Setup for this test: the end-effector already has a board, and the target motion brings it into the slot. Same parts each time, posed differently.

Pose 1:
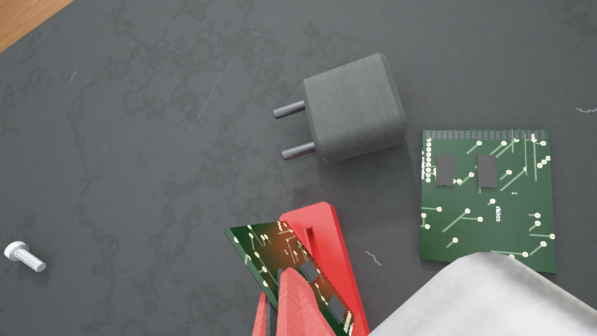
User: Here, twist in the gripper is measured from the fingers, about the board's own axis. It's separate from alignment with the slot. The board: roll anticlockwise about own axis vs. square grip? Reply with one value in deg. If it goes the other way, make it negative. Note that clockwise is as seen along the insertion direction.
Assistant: -5
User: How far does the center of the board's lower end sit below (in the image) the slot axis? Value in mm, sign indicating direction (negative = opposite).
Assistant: -6.4
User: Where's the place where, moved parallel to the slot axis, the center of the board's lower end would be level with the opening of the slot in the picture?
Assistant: [319, 266]

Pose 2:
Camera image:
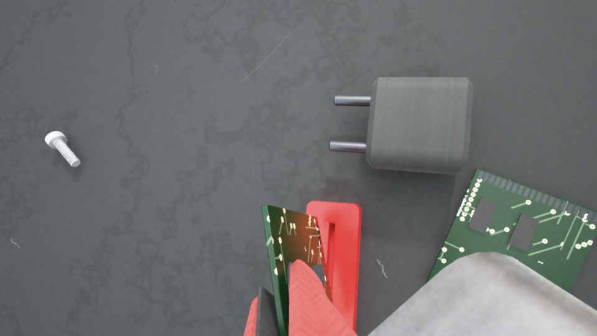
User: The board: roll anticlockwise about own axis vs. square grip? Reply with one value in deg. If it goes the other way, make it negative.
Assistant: -31
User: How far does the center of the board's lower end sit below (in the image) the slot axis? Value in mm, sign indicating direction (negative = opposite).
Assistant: -3.6
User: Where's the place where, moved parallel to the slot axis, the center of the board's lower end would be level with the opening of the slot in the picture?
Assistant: [331, 268]

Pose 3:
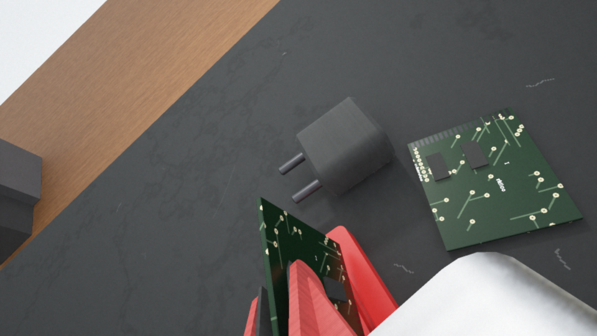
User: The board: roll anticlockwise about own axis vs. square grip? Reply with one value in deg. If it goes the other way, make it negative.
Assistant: -22
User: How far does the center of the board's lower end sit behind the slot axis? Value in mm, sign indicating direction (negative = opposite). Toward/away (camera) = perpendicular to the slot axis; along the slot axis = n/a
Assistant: -0.4
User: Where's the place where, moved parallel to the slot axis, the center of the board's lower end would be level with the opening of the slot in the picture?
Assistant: [358, 304]

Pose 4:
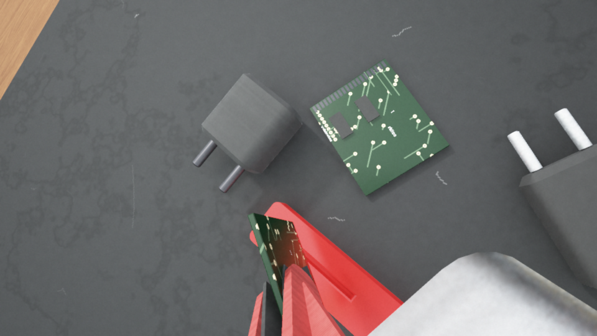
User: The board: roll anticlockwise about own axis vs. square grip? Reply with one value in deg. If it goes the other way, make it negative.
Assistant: -21
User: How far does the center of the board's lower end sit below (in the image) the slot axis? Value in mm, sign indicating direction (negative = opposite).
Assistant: 2.3
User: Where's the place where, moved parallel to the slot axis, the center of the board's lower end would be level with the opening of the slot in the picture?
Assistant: [318, 268]

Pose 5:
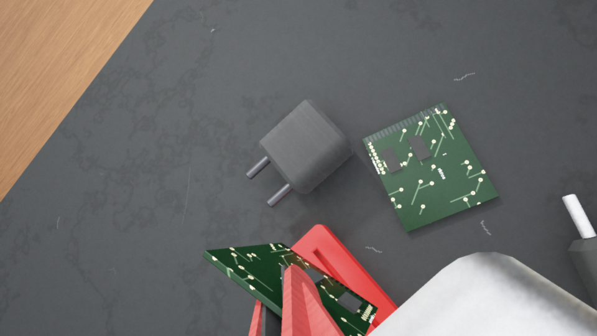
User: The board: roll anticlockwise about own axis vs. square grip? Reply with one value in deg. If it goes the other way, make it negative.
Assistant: 18
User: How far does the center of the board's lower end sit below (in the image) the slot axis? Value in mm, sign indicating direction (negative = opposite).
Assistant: -8.5
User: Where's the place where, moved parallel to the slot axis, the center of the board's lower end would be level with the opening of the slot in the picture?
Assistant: [340, 268]

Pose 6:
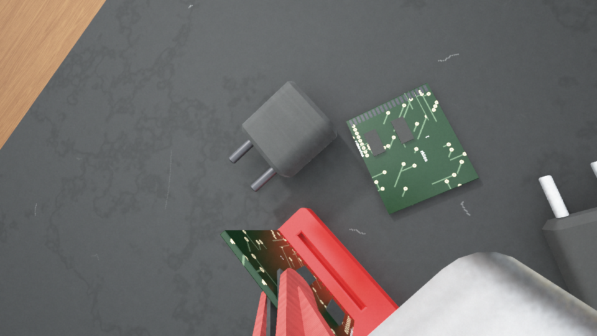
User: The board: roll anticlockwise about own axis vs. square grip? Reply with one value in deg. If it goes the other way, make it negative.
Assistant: 0
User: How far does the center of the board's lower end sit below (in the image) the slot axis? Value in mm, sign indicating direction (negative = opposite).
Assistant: -2.7
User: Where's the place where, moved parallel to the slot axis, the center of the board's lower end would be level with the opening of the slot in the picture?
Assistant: [326, 263]

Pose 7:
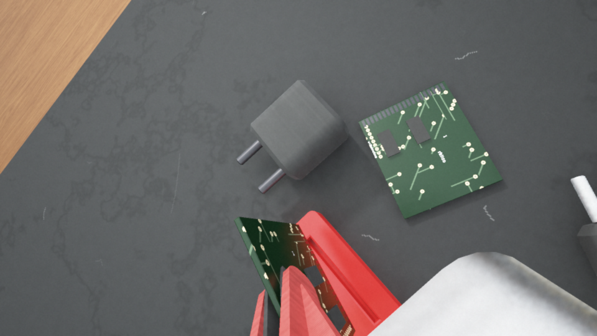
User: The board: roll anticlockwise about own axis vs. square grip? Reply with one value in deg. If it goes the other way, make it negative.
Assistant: -12
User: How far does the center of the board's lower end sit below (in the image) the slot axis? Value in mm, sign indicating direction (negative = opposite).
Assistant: -2.8
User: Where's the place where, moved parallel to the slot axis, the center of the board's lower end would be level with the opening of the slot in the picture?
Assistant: [334, 270]
